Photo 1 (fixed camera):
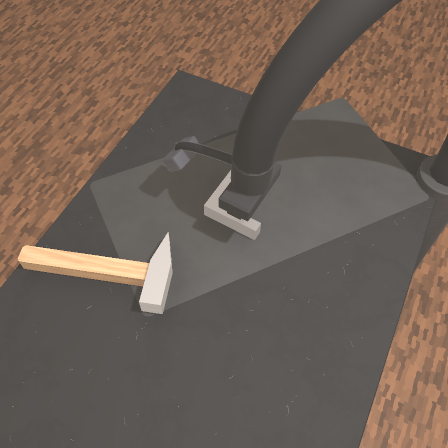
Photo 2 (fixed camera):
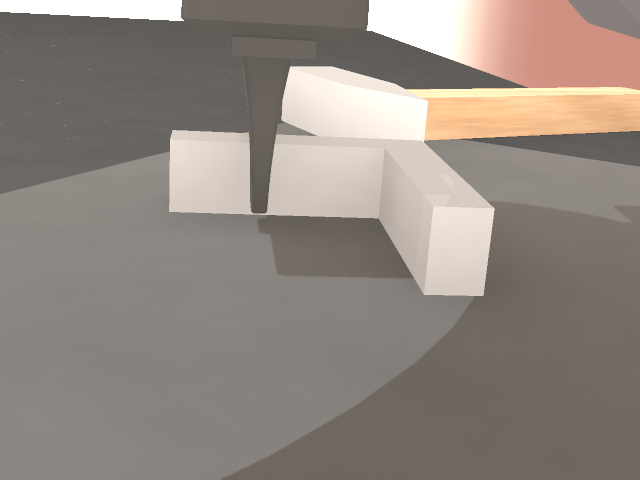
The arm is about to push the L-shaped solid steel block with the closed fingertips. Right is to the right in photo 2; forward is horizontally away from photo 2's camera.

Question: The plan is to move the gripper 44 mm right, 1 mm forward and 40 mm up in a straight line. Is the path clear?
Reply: Yes.
